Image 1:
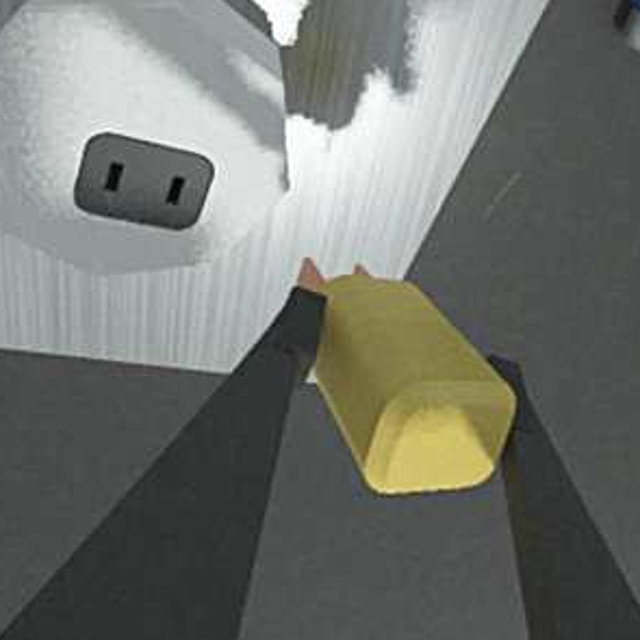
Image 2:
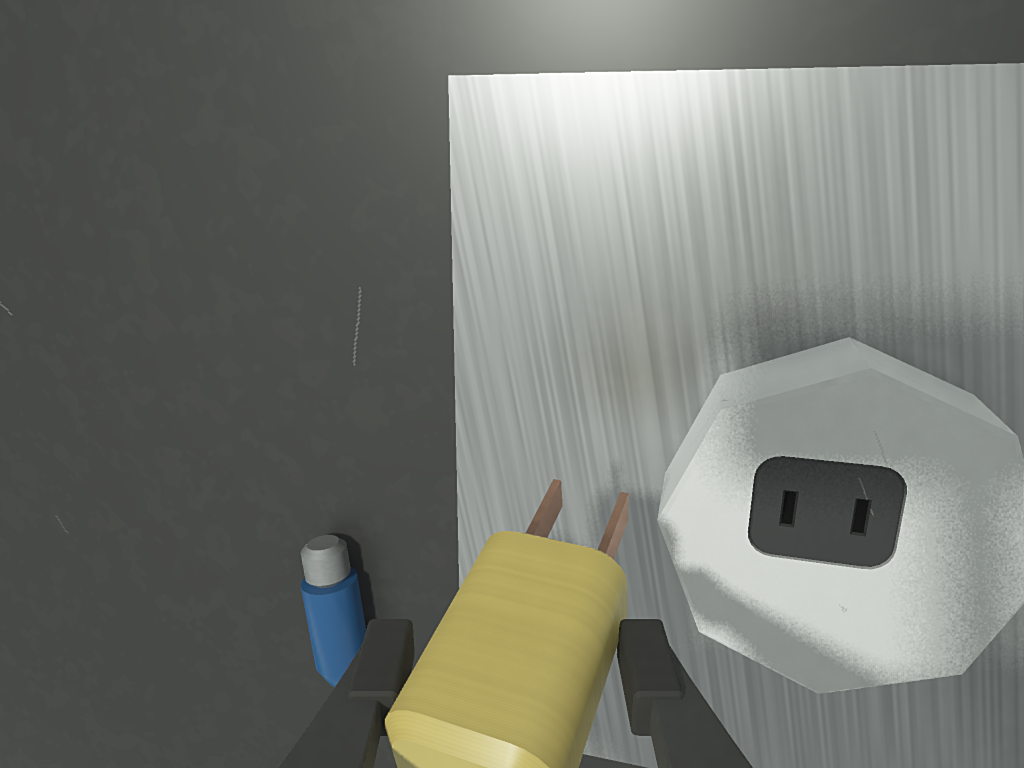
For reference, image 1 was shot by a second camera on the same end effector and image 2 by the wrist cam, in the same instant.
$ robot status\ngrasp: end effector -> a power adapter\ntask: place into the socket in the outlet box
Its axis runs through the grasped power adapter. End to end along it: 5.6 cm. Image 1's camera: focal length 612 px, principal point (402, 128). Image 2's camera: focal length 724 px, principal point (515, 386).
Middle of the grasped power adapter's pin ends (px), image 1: (328, 272)
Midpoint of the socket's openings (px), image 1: (145, 184)
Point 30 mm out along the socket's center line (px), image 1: (121, 277)
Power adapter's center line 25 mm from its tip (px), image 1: (370, 331)
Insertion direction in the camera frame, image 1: [-0.22, -0.46, 0.86]
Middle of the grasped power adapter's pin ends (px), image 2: (591, 497)
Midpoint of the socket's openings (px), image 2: (824, 513)
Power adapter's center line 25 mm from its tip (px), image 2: (546, 599)
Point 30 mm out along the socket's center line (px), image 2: (851, 604)
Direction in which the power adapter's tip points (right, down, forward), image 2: [0.36, -0.53, 0.77]
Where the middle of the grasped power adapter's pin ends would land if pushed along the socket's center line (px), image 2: (601, 469)
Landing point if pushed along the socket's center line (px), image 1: (322, 236)
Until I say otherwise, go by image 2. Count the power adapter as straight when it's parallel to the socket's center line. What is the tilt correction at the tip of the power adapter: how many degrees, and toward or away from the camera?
15° away from the camera
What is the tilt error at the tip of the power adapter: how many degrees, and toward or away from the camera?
15° toward the camera
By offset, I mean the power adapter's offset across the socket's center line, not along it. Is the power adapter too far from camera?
No
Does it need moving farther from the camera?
Yes.
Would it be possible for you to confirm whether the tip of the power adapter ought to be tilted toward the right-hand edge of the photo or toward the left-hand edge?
It ought to be tilted toward the left-hand edge.
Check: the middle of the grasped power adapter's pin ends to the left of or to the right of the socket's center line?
Left
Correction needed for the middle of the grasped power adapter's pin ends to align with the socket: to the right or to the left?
Right
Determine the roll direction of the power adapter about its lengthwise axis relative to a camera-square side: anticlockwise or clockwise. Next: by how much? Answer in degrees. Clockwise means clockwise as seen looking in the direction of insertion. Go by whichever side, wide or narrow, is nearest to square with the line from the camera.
Anticlockwise, 19 deg
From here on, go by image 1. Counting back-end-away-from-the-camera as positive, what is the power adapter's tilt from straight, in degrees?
-13 degrees
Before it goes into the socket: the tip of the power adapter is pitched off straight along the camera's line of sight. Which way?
Away from the lens
